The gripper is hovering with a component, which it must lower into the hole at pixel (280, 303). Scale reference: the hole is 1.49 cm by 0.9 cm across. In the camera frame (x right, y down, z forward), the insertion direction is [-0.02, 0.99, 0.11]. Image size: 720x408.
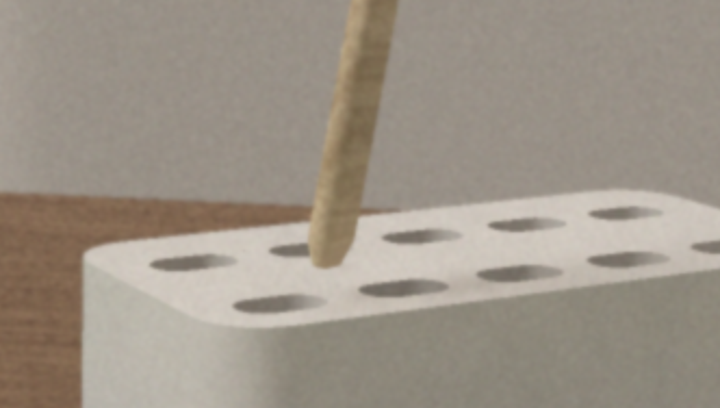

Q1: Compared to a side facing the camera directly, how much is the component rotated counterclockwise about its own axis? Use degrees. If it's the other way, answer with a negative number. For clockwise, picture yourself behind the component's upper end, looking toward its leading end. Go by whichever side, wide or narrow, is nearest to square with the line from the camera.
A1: -26
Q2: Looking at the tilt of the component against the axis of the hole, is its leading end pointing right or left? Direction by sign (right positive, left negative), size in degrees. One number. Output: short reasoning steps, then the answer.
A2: Leading end at (326, 264)
30 mm back along its center line: (362, 70)
If it were straight, that would be at (330, 67)
The difference has a component of 32.3 px right
At about 6.71 px/mm, that's 32.3 / 6.71 = 4.8 mm
Its upper end leans asin(4.8 / 30) = 9° that way, so its leading end points left
Answer: -9
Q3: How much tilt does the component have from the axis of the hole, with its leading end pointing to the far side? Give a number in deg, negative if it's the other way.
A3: 0
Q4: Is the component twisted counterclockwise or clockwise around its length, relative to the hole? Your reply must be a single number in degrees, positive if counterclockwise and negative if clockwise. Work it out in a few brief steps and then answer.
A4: Across its leading end, its midline runs from (318, 262) to (334, 267)
Matched to the hole, that would run from (322, 262) to (330, 267)
So it's rolled about 32° counterclockwise
Answer: 32
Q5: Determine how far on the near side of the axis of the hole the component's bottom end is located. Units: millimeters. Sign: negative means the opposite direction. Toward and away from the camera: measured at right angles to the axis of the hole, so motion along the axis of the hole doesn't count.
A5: -4.0
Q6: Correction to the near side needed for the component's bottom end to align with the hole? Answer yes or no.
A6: yes
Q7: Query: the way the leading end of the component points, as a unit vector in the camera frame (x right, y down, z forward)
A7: [-0.18, 0.98, 0.10]
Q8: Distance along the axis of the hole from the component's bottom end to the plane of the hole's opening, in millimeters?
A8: 5.1 mm
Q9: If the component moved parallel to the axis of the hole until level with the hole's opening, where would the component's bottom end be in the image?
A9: (325, 297)
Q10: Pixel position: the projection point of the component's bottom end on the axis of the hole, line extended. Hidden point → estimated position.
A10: (280, 270)
